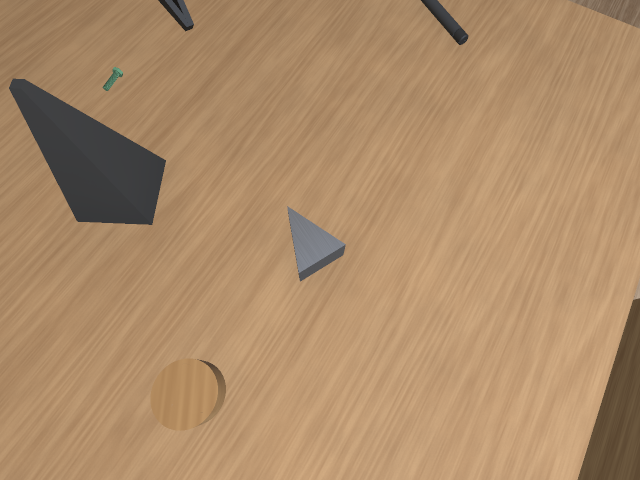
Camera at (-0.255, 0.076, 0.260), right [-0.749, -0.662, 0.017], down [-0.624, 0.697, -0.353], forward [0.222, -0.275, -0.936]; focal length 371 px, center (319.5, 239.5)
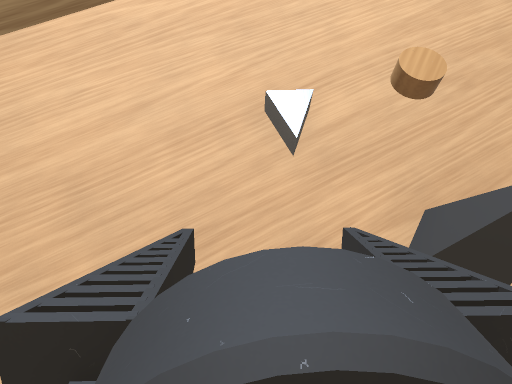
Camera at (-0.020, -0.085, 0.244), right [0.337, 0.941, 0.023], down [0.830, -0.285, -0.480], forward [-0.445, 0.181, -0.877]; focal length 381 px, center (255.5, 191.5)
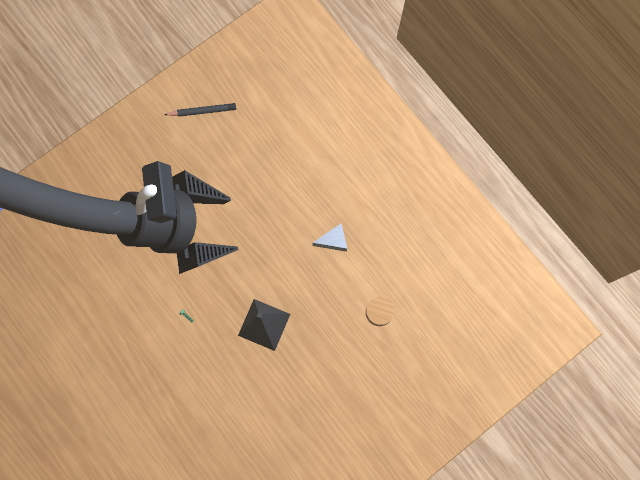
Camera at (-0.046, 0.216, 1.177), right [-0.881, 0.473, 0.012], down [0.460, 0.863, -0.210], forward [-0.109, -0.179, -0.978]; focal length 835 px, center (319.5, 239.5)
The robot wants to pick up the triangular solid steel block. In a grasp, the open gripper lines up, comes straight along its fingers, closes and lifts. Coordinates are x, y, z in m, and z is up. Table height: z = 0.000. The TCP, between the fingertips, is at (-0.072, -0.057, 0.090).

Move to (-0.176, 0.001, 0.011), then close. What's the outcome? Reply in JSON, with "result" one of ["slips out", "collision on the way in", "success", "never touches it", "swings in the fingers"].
{"result": "success"}

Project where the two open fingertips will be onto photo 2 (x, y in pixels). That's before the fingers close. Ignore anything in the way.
(245, 136) and (328, 136)
